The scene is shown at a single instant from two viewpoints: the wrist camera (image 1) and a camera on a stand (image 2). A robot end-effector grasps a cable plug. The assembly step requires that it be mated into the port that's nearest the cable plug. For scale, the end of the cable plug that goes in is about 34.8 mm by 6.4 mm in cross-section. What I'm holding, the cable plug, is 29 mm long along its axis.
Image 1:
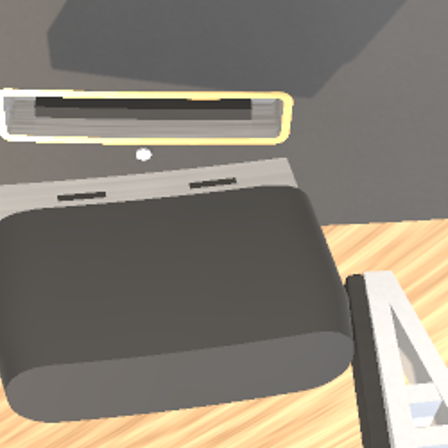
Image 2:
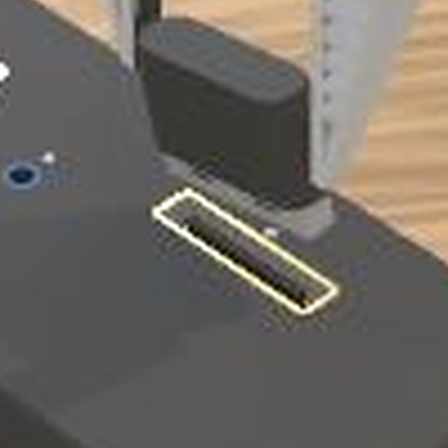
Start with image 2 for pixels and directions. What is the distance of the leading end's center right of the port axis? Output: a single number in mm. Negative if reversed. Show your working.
Leading end at (249, 196), port at (244, 251)
Gap along the axis ≈ 10.9 mm
Pushed straight in, it lands at (250, 245)
Its miss has a component of 5.9 px right
Scale that way ≈ 5.82 px/mm
Offset = 5.9 / 5.82 = 1.0 mm
Answer: 1.0
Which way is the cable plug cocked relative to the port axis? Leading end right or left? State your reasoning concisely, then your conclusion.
Leading end at (249, 196)
20 mm back along its center line: (230, 100)
If it were straight, that would be at (248, 103)
The difference has a component of 18.1 px left
At about 6.05 px/mm, that's 18.1 / 6.05 = 3.0 mm
Its rear end leans asin(3.0 / 20) = 9° that way, so its leading end points right
Answer: right
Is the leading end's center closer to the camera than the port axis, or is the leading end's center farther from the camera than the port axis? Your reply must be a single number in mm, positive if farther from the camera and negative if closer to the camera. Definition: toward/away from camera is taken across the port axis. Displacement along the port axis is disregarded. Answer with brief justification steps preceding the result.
Image 2: leading end at (249, 196), port at (244, 251)
Image 1: leading end at (144, 190), port at (143, 118)
Let g be the gap along the axis, d the offset away from image 2's camera, and s the offset to the right in image 2
s ≈ 1.0 mm
In image 2 it looks 9.2 mm out along the axis: 0.75 g + 0.66 d = 9.2
In image 1 it looks 0.4 mm across the axis (right is positive): 0.74 d - 0.67 s = 0.4
Solving: g = 11.0 mm, d = 1.4 mm
Answer: 1.4
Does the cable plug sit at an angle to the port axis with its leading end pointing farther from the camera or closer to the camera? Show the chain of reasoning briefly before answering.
If it were straight, the cable plug would be seen about 50° from end-on
It's seen about 54° from end-on
Its rear end leans 54 - 50 = 4° farther from the camera, so its leading end points closer to the camera
Answer: closer
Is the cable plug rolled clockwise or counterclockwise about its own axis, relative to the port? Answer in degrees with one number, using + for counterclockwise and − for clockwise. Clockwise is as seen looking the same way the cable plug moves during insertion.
0
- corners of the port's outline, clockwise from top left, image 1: (1, 95), (284, 98), (280, 137), (7, 134)
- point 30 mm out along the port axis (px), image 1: (138, 310)
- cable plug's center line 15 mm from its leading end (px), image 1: (163, 283)
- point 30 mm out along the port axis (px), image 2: (242, 113)
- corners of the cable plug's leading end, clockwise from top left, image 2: (166, 171), (192, 153), (335, 222), (309, 241)
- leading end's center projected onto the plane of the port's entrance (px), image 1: (145, 128)
